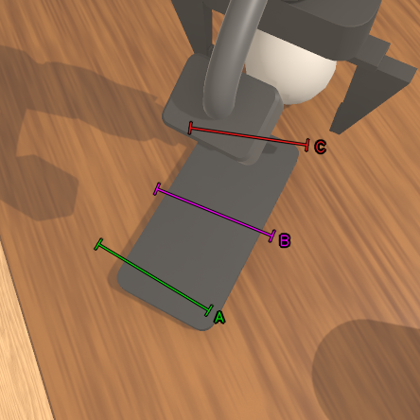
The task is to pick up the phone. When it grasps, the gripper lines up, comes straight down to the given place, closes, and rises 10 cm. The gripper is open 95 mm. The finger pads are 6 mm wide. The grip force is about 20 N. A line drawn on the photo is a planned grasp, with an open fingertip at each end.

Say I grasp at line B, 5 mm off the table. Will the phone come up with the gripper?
Yes
